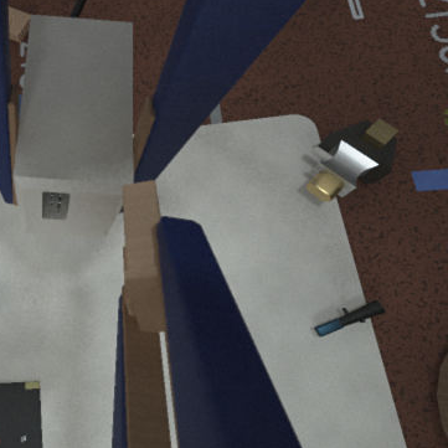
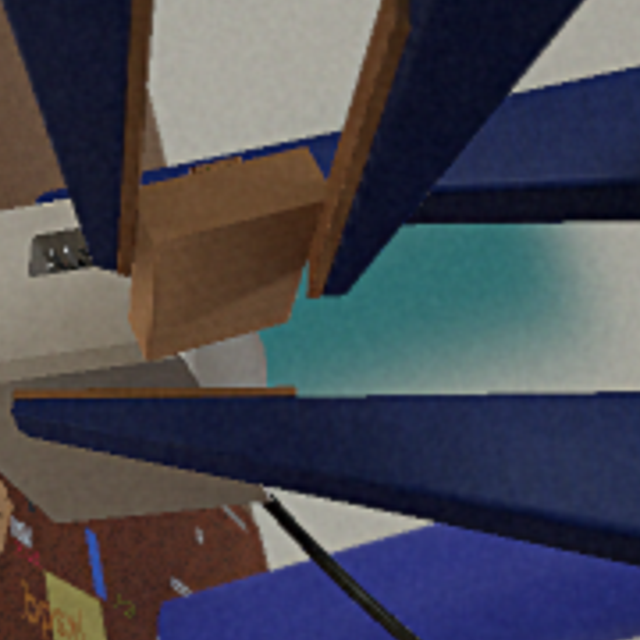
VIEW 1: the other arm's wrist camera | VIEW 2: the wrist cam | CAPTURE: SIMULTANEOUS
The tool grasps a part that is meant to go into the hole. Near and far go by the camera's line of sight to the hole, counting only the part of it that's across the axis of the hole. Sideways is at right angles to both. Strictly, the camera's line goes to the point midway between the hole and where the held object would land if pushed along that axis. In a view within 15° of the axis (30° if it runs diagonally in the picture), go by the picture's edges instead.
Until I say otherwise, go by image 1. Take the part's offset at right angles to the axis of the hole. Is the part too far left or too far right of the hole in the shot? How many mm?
Right, 24.1 mm
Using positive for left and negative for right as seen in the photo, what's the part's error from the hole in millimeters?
-24.1 mm
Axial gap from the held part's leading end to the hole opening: 8.5 mm
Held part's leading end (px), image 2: (208, 319)
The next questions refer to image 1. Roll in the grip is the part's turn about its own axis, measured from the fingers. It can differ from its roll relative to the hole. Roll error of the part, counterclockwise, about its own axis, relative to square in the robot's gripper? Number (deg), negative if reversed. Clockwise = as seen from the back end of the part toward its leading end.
26
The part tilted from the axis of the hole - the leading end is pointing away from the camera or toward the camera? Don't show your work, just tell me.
Away
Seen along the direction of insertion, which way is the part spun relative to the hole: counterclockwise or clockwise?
It's spun counterclockwise.
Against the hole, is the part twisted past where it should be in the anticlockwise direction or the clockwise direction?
anticlockwise
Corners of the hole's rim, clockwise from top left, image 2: (31, 236), (157, 213), (156, 256), (27, 277)
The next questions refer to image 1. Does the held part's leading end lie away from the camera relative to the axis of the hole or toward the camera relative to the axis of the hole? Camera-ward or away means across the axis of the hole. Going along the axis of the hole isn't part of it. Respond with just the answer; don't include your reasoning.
Toward
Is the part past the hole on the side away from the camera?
No
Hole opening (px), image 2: (92, 246)
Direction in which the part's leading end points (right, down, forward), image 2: [-0.06, 0.55, 0.83]
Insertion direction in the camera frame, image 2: [0.30, 0.50, 0.81]
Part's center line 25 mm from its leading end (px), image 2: (231, 200)
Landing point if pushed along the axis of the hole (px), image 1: (143, 181)
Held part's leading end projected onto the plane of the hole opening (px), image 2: (225, 350)
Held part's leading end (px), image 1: (144, 212)
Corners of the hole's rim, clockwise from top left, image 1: (42, 191), (70, 193), (66, 220), (42, 218)
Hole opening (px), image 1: (55, 207)
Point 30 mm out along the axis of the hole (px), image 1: (48, 306)
